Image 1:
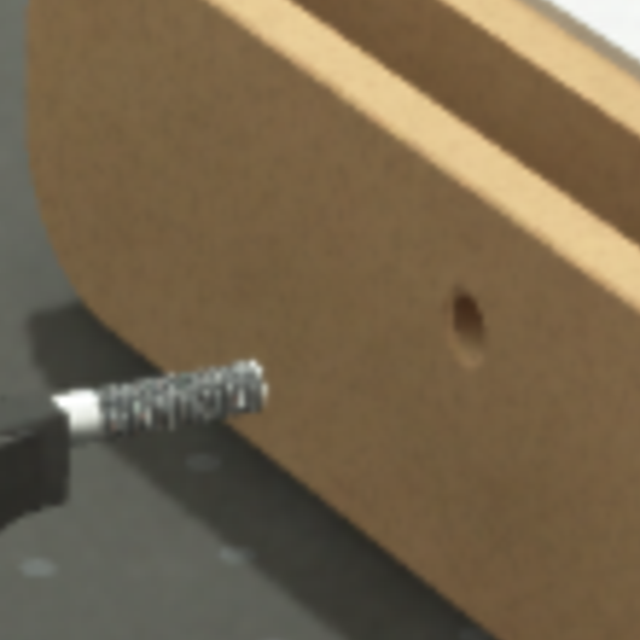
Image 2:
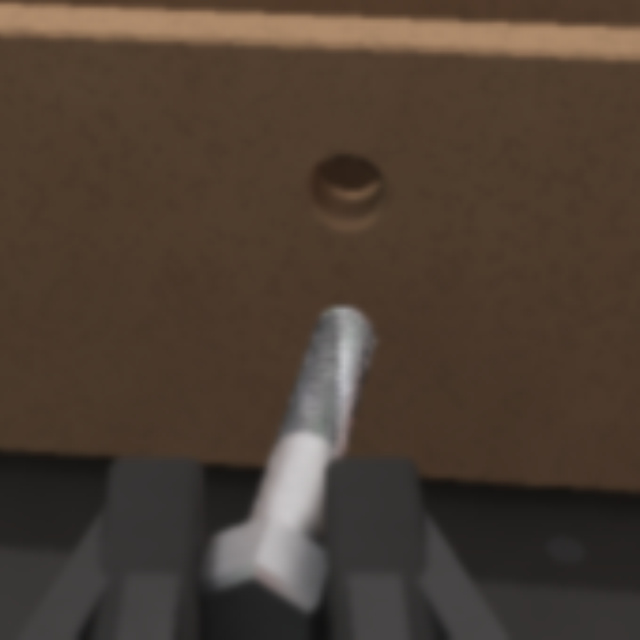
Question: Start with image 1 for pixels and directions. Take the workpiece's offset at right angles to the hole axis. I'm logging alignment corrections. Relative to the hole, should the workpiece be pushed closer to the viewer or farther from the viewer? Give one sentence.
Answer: It should be pushed farther from the viewer.
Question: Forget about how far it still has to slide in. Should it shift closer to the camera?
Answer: No
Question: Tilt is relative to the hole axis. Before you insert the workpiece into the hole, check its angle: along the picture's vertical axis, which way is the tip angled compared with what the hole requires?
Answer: Down
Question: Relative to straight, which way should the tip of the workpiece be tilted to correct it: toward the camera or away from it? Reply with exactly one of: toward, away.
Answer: away
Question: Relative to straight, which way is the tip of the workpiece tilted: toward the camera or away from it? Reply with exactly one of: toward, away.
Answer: toward
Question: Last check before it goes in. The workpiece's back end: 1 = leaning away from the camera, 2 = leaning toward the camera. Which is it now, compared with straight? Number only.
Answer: 1
